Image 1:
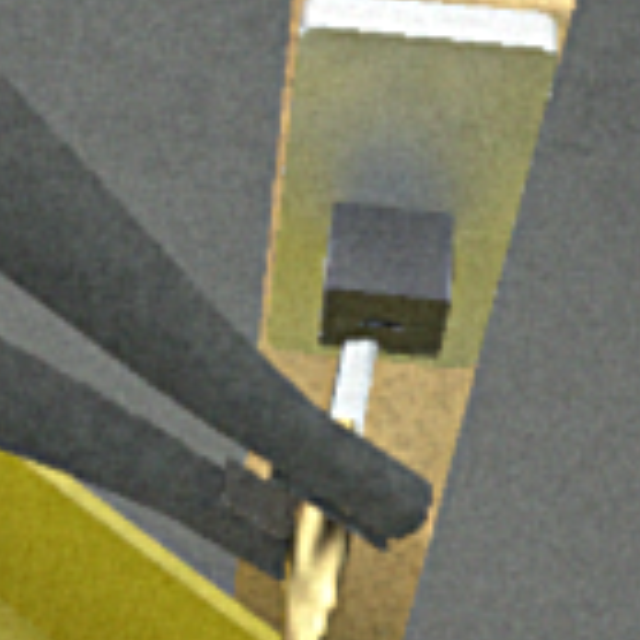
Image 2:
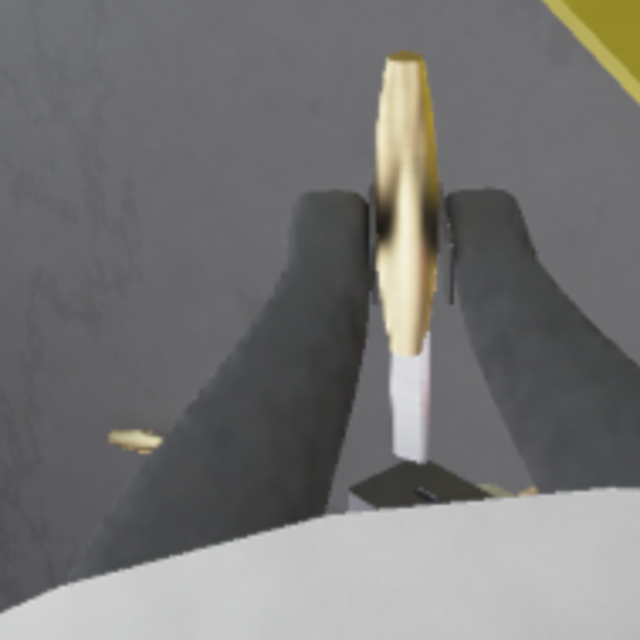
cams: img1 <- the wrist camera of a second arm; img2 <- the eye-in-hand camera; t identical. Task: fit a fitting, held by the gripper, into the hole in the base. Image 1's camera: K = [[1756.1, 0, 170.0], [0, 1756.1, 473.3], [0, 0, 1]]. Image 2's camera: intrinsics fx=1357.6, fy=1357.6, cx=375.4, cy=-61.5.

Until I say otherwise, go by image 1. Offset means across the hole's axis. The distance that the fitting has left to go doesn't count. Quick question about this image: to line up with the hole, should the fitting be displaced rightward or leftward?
It should be displaced rightward.
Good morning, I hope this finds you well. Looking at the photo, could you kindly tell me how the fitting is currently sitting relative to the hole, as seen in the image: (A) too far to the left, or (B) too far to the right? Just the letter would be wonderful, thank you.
A
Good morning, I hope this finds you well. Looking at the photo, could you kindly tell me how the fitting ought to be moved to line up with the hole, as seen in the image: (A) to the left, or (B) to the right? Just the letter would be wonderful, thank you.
B
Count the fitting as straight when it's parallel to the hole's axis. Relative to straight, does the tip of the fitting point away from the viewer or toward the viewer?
away
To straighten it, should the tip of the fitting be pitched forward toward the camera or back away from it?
The tip should be pitched forward toward the camera.
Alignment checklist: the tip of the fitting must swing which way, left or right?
left
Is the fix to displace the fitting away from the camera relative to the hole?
Yes
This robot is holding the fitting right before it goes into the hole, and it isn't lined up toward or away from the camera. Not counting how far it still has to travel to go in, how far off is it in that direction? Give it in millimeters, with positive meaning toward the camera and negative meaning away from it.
+5.9 mm
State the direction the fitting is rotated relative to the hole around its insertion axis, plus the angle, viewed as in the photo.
counterclockwise, 21°
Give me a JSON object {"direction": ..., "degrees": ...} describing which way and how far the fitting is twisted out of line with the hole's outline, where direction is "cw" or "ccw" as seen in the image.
{"direction": "ccw", "degrees": 21}
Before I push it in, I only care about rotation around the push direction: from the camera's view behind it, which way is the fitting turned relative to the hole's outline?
Counterclockwise
